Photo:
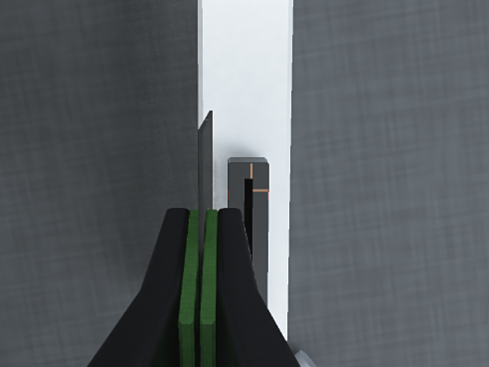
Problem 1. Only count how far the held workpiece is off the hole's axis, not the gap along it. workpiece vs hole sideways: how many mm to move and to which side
12.1 mm, right
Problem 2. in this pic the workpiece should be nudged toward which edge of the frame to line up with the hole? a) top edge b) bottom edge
b
